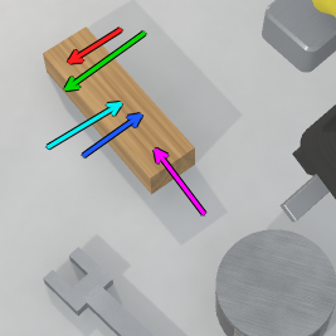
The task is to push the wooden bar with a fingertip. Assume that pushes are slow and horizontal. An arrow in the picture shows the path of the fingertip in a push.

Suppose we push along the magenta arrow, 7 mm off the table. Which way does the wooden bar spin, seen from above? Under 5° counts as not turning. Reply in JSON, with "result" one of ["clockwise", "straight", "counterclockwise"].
{"result": "straight"}
